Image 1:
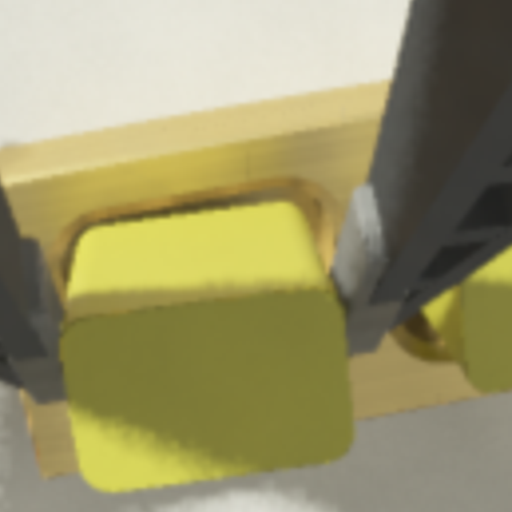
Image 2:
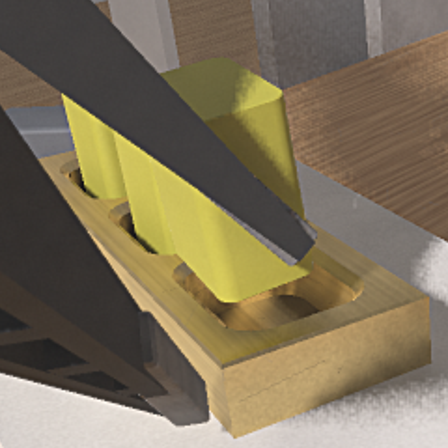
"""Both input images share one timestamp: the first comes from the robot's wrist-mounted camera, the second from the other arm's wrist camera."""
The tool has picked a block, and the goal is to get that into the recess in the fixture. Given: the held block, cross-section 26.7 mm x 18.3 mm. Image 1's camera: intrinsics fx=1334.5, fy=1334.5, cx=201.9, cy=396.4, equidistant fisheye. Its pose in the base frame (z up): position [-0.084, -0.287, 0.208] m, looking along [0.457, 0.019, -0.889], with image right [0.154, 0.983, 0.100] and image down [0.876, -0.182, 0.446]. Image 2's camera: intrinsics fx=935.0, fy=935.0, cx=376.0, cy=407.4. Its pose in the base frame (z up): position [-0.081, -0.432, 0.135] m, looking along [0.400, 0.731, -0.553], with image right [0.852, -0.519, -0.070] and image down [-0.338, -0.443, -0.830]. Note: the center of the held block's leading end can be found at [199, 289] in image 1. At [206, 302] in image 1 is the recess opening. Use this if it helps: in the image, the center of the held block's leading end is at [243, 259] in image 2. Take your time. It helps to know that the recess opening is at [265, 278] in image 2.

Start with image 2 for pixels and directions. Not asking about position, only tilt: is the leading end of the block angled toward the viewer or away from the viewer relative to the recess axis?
Away

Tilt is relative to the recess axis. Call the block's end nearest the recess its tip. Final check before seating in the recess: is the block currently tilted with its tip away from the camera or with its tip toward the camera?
It is tilted with its tip 5° away from the camera.

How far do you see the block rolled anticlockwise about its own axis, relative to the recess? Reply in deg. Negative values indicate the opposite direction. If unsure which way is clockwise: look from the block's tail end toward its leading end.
-2

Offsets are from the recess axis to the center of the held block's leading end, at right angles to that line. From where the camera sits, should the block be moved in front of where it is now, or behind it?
behind

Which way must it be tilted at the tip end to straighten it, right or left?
left

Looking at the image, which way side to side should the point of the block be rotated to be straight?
Left
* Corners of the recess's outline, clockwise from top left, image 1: [51, 233], [328, 183], [351, 368], [91, 416]
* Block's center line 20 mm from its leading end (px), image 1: [205, 349]
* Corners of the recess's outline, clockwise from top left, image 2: [172, 267], [284, 234], [367, 290], [242, 332]
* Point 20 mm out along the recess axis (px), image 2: [250, 176]
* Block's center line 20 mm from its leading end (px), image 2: [219, 156]
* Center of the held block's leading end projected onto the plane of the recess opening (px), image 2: [247, 286]
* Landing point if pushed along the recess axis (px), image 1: [194, 272]
